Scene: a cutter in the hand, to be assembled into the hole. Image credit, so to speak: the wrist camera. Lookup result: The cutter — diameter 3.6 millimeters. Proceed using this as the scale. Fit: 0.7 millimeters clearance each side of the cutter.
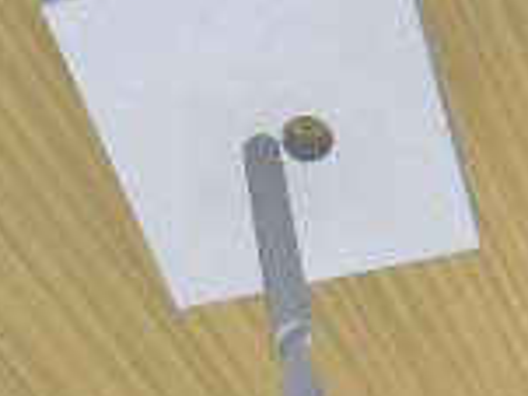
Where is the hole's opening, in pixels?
x=306, y=139
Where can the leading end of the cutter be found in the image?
x=261, y=148
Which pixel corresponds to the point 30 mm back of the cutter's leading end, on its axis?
x=294, y=348
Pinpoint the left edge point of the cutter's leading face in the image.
x=242, y=146
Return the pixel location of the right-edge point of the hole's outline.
x=331, y=144
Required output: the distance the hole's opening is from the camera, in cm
14.6 cm
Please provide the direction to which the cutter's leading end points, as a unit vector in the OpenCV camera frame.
[-0.14, -0.69, 0.71]
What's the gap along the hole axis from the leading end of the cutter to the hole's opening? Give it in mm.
3.5 mm
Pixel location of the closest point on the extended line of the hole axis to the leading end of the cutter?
x=303, y=158
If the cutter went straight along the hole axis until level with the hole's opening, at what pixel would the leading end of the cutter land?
x=264, y=129
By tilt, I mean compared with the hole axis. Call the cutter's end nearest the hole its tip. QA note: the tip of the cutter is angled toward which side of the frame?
Left
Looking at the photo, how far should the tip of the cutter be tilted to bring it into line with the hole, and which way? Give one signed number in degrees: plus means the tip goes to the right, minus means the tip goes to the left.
11°
